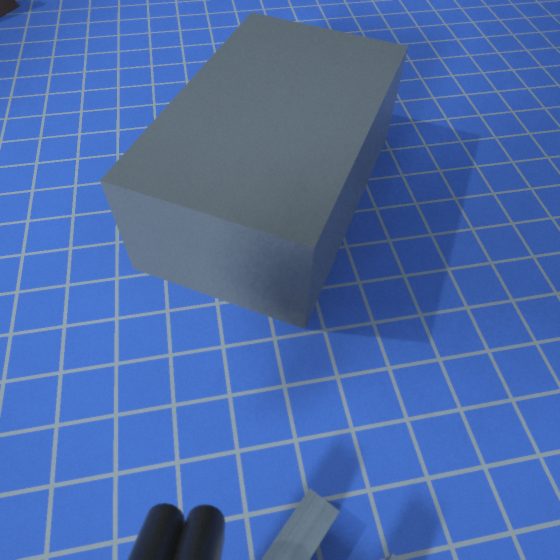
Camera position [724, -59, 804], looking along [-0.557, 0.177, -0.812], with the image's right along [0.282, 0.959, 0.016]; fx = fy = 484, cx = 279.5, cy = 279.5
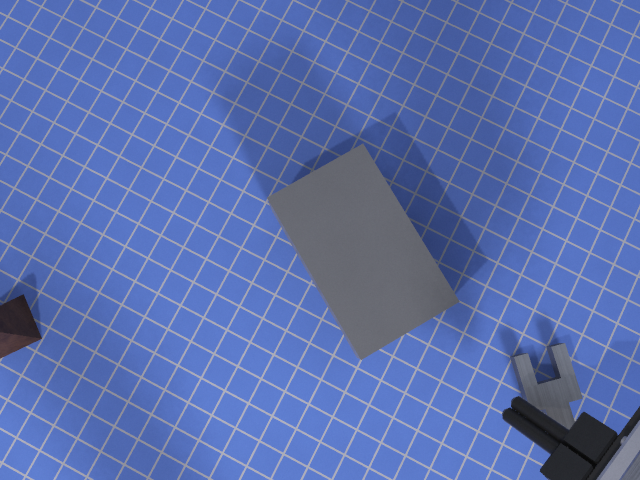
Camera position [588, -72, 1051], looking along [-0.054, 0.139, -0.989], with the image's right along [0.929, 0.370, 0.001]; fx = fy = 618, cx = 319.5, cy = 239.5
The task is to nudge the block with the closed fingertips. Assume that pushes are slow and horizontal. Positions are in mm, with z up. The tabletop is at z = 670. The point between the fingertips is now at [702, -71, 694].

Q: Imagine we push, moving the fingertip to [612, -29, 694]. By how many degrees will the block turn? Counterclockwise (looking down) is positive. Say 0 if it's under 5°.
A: 0
